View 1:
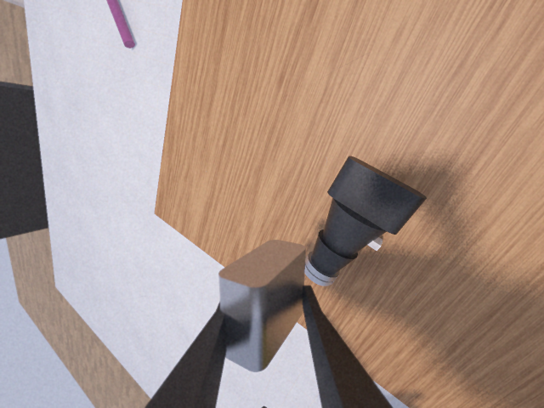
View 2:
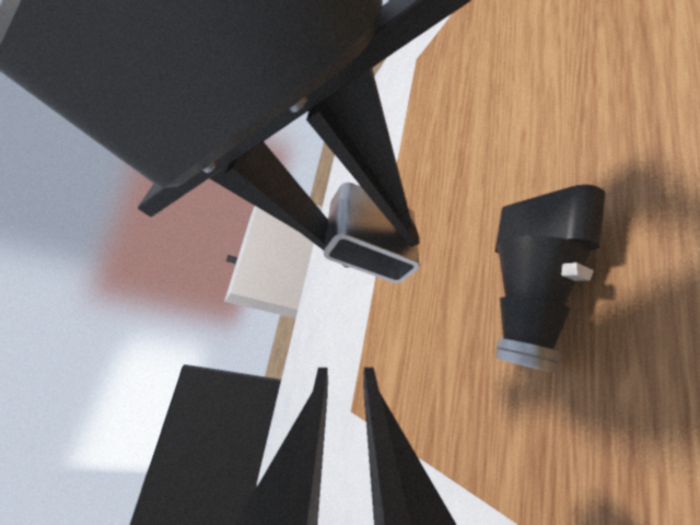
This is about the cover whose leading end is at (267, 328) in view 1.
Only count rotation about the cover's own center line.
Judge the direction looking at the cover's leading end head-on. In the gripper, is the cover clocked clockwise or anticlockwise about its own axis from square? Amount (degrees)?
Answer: Anticlockwise, 30°
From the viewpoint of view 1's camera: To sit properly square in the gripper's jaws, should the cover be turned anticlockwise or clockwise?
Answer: Anticlockwise
